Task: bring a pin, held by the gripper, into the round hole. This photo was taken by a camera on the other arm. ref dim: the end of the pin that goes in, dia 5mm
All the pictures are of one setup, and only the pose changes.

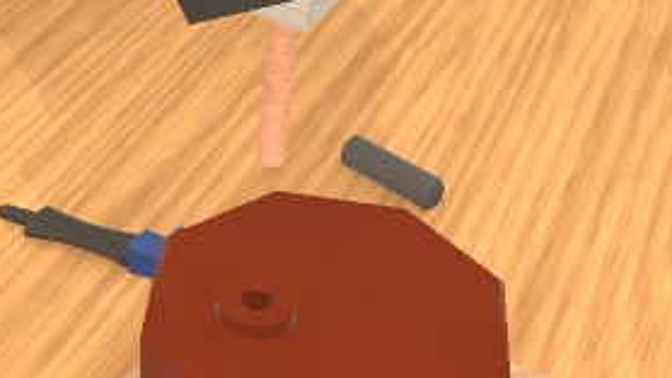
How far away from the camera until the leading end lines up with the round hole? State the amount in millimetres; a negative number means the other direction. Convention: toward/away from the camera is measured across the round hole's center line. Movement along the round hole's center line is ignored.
0.0
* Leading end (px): (270, 161)

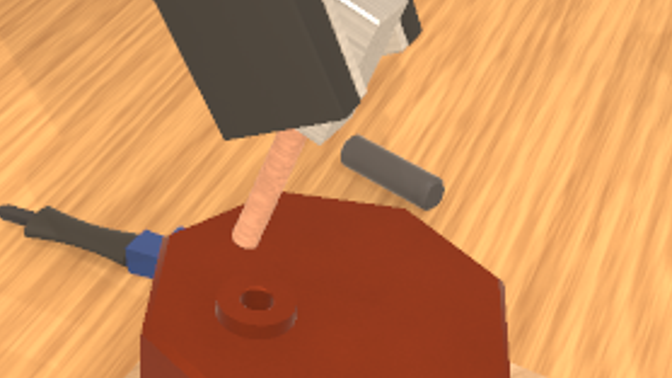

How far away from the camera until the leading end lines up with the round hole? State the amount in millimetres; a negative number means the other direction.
-1.8
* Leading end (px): (243, 241)

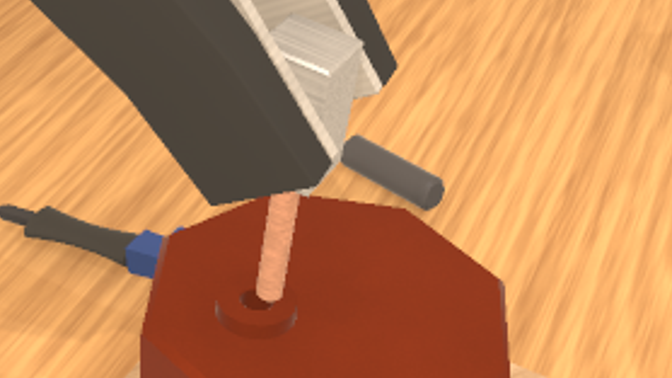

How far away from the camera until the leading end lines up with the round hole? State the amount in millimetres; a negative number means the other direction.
-1.2
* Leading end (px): (268, 294)

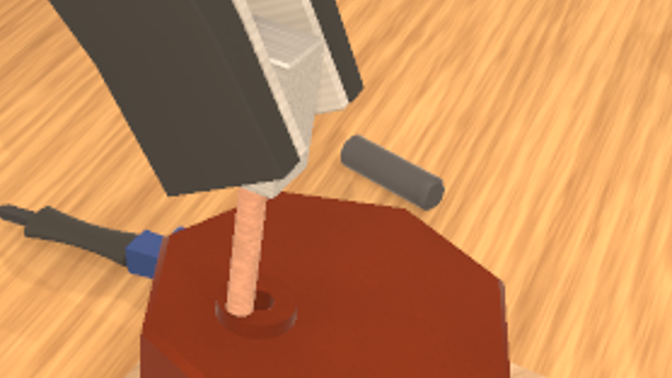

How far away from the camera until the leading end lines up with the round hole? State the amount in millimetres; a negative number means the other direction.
+4.5
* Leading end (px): (239, 310)

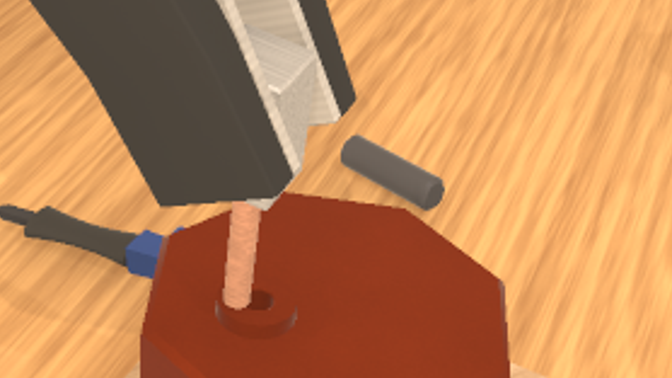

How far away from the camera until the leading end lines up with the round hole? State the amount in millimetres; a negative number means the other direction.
+1.7
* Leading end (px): (236, 301)
